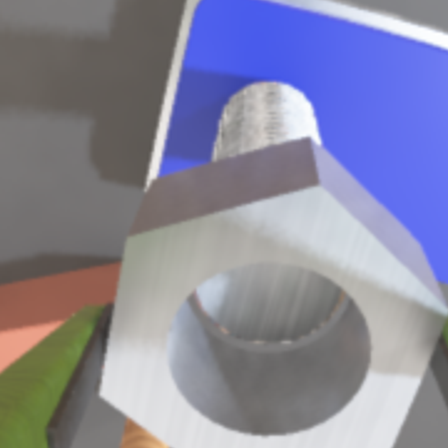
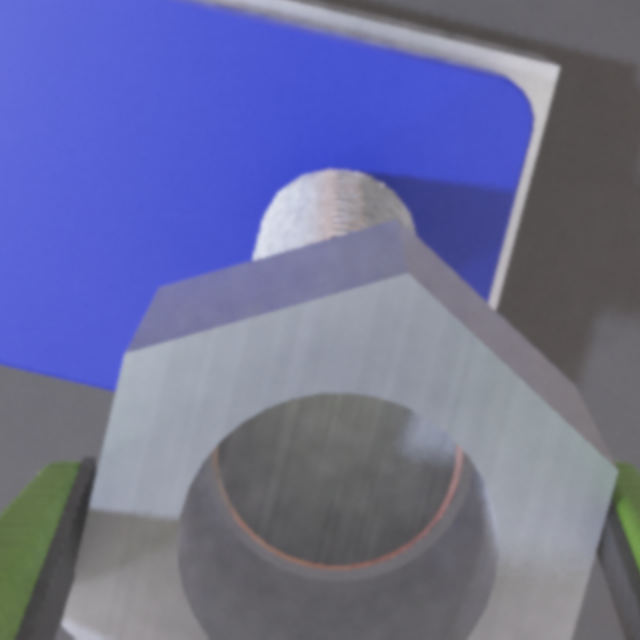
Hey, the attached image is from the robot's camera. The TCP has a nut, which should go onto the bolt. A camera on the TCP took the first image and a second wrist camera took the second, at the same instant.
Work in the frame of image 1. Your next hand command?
It's lined up and straight, so push it straight on.
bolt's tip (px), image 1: (269, 278)
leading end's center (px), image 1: (268, 279)
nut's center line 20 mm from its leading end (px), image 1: (269, 353)
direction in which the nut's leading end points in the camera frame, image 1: [0.01, -0.47, 0.88]
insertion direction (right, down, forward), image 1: [0.01, -0.47, 0.88]
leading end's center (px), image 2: (338, 451)
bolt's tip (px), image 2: (337, 452)
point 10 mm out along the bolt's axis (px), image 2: (336, 495)
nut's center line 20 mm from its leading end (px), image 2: (338, 546)
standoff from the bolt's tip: 0.2 mm
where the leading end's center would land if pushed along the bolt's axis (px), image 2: (338, 450)
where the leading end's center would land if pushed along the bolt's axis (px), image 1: (268, 278)
